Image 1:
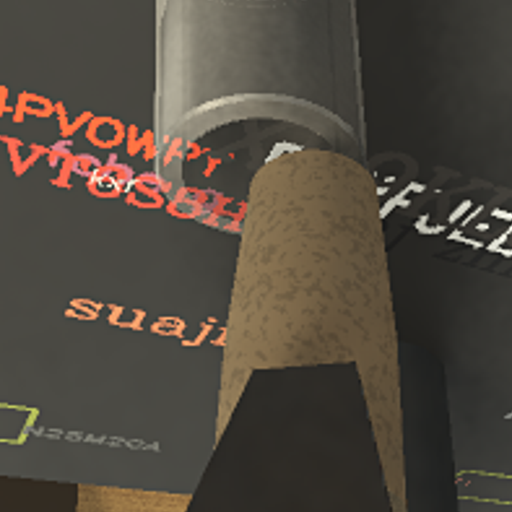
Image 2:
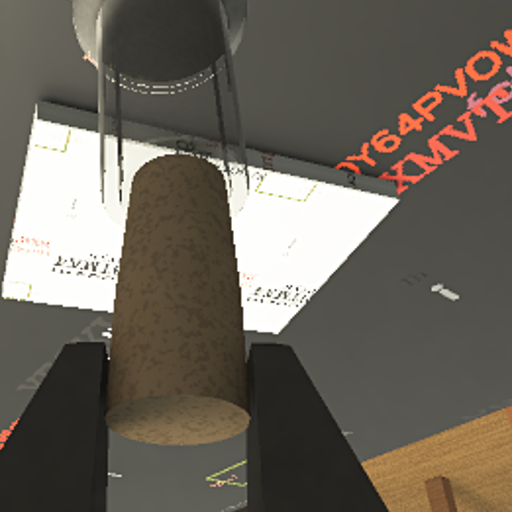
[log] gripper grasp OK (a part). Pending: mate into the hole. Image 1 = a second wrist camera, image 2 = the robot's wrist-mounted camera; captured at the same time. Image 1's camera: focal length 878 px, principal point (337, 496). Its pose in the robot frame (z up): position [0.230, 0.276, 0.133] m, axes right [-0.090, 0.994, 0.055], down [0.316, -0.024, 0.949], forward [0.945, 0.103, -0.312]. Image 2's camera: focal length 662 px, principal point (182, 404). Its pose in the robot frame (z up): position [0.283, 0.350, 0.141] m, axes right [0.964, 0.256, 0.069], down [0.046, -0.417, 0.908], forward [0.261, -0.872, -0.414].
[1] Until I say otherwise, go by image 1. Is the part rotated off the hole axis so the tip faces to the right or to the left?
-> Right
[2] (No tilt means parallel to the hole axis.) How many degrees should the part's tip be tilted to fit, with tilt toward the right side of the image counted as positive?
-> -3°
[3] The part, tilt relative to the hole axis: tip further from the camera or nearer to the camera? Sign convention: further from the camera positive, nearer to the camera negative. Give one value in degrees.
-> 4
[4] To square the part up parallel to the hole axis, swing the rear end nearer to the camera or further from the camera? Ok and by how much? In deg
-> 4° further
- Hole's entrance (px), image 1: (262, 175)
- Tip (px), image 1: (313, 196)
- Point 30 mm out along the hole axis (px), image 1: (271, 445)
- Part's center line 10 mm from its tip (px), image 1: (312, 278)
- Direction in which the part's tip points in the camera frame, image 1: [0.00, -0.93, 0.37]
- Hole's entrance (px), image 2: (175, 195)
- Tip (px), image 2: (179, 187)
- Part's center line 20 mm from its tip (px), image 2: (178, 315)
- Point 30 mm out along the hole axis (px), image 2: (191, 377)
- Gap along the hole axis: 3 mm
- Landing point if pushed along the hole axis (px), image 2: (177, 169)
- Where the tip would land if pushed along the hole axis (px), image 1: (312, 169)
